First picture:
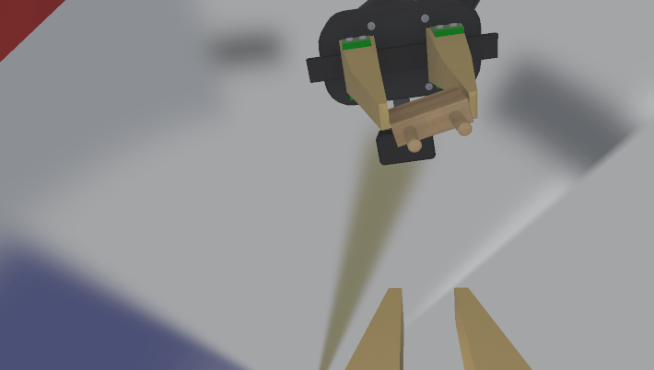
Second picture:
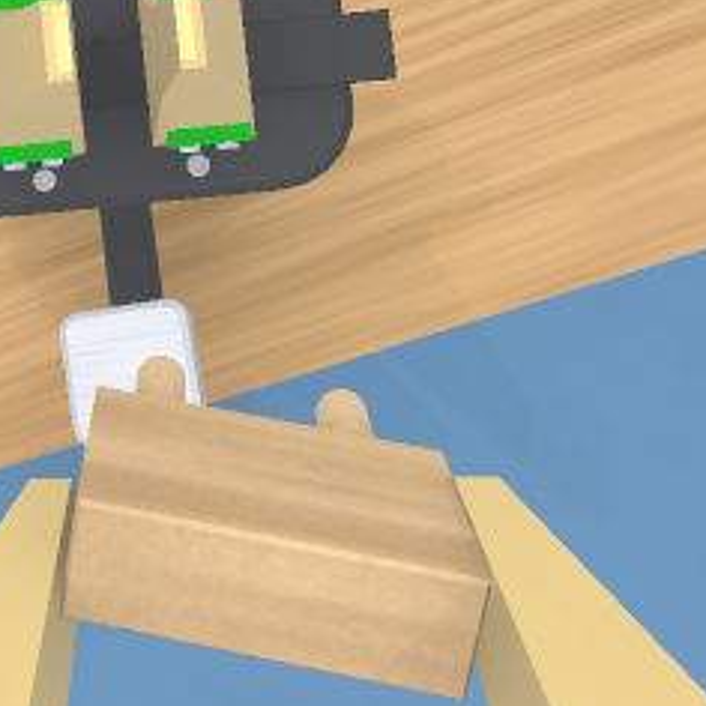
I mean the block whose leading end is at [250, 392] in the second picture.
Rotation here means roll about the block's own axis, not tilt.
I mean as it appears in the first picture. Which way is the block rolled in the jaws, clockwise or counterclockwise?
counterclockwise
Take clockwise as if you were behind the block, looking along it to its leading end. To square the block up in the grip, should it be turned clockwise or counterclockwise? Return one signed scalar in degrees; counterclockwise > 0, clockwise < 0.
12.2
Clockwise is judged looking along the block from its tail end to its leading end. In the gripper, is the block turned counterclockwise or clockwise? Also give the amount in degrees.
clockwise, 12.2°
